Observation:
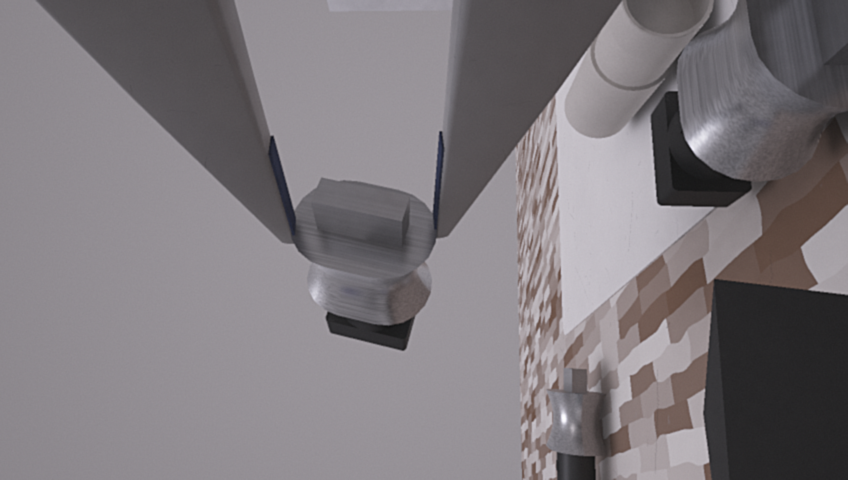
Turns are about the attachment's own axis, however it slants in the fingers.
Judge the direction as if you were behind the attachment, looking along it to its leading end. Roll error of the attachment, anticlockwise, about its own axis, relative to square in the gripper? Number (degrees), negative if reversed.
-17.7
